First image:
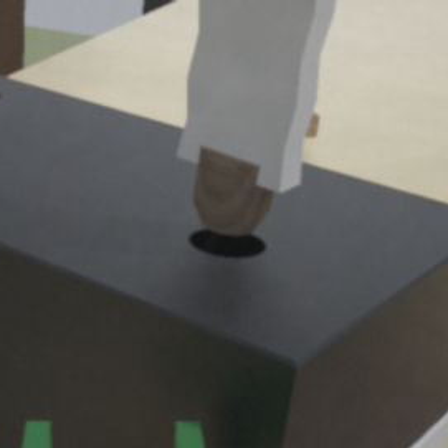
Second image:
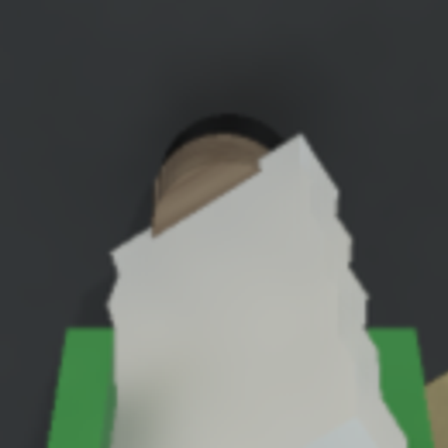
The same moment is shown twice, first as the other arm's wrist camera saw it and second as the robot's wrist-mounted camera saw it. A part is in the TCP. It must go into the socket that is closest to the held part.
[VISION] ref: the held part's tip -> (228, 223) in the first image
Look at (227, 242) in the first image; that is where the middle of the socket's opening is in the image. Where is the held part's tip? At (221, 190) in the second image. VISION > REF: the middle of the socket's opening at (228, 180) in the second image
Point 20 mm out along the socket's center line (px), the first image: (243, 121)
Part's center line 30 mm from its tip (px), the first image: (259, 34)
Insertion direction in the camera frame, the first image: [-0.07, 0.85, 0.52]
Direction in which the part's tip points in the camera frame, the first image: [-0.09, 0.84, 0.54]
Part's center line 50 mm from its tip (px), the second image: (242, 409)
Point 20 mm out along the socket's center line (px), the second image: (227, 254)
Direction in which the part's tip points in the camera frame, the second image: [-0.04, -0.34, 0.94]
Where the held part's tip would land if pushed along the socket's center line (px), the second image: (221, 180)
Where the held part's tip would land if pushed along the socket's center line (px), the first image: (225, 241)

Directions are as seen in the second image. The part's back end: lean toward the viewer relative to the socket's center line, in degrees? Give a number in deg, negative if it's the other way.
1

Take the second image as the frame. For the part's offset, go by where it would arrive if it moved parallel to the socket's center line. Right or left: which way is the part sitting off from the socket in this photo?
left

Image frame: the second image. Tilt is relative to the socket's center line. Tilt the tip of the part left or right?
Right

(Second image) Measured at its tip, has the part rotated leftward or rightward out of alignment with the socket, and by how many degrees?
Leftward, 2°

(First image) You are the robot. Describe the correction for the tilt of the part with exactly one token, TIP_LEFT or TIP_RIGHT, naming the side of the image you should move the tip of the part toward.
TIP_RIGHT

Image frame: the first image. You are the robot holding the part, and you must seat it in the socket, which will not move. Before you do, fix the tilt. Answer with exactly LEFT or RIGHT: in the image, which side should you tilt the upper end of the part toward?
LEFT
